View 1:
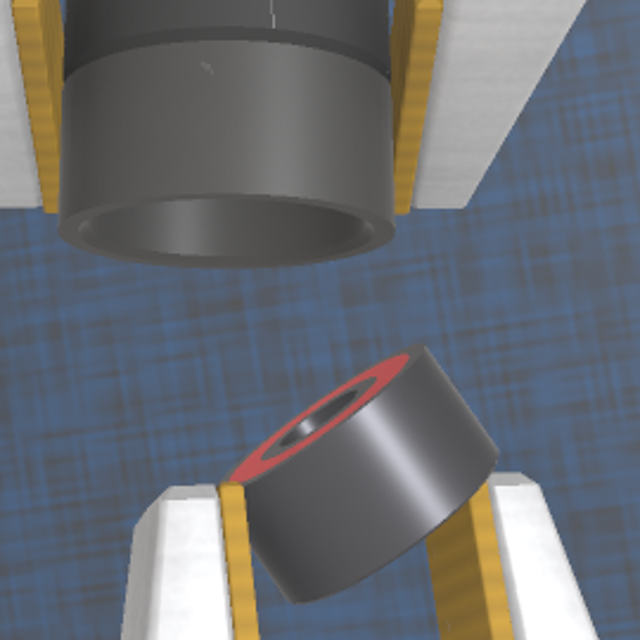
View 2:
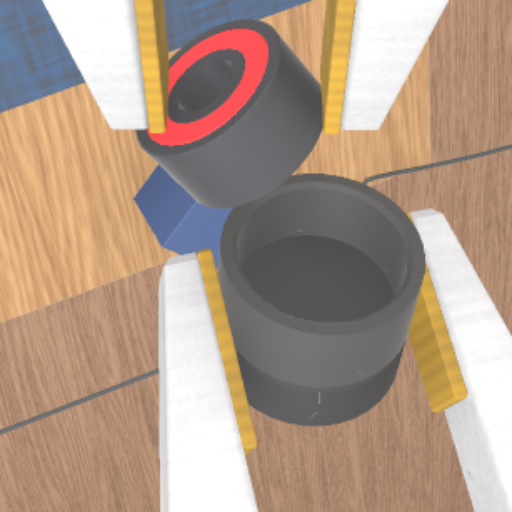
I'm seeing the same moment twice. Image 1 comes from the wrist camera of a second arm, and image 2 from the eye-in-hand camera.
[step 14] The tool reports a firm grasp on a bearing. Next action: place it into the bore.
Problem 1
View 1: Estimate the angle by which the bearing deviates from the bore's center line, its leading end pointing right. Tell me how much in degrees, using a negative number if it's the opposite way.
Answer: -35
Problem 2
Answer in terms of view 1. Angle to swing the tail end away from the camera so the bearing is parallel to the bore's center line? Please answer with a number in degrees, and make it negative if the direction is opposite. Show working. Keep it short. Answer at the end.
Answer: If it were straight, the bearing would be seen about 84° from end-on
It's seen about 97° from end-on
Its tail end leans 97 - 84 = 13° farther from the camera, so its leading end points closer to the camera
=> -13
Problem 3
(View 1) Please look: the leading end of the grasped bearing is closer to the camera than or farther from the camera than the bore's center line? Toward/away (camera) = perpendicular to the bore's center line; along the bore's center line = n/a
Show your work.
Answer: View 1: leading end at [318, 418], bore at [226, 235]
View 2: leading end at [253, 137], bore at [322, 248]
Let g be the gap along the axis, d the offset away from view 1's camera, and s the offset to the right in view 1
s ≈ 8.0 mm
In view 1 it looks 16.3 mm out along the axis: 0.98 g + 0.22 d - 0.01 s = 16.3
In view 2 it looks 13.1 mm out along the axis: 0.64 g + 0.67 d - 0.37 s = 13.1
Solving: g = 14.4 mm, d = 10.2 mm
=> farther
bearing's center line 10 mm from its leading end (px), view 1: [383, 510]
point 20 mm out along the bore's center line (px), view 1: [225, 472]
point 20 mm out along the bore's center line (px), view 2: [339, 149]
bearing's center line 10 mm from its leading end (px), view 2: [211, 91]
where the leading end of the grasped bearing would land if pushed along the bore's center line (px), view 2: [247, 208]
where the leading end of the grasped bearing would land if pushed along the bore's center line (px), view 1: [316, 258]
